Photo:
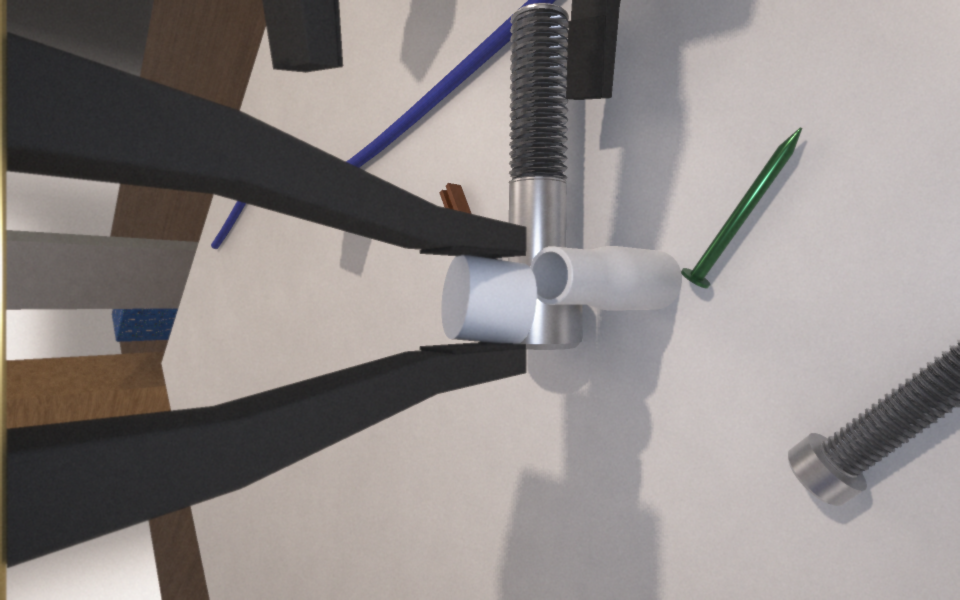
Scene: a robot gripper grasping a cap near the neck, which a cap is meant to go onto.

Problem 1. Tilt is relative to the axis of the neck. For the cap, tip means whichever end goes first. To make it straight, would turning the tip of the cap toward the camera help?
No
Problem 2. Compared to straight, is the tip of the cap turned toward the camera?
Yes
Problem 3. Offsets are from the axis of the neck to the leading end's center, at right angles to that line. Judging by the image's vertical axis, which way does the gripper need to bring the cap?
Up
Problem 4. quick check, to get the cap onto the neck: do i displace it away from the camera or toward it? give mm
toward the camera, 2.0 mm
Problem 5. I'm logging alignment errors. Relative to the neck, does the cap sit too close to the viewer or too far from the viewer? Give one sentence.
It sits too far from the viewer.
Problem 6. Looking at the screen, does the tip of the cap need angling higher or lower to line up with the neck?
Higher
